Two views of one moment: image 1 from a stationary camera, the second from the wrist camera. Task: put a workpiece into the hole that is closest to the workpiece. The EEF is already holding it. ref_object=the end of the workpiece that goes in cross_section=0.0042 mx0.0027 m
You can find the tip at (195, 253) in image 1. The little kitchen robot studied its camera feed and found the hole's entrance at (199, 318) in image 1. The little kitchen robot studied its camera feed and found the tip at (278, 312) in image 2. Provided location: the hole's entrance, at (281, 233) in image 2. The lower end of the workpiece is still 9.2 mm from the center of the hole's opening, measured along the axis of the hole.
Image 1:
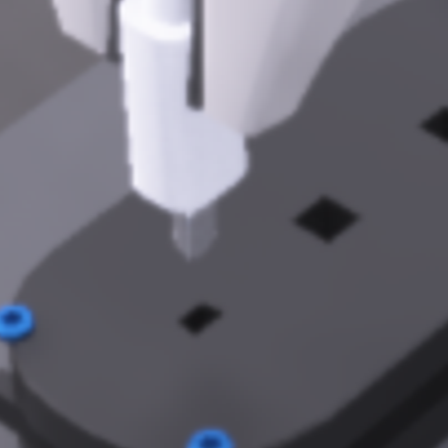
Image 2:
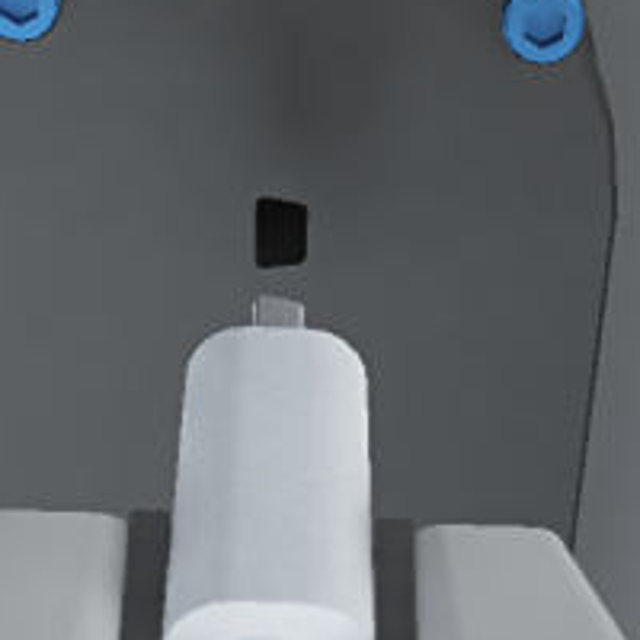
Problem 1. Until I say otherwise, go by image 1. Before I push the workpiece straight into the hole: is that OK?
Yes. It's lined up and straight, so push it straight in.
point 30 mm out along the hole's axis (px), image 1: (184, 101)
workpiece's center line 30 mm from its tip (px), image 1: (180, 30)
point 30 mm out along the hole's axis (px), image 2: (271, 531)
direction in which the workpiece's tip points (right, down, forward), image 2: [-0.02, -0.61, 0.79]
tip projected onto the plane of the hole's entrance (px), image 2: (281, 233)
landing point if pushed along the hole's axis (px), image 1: (199, 318)
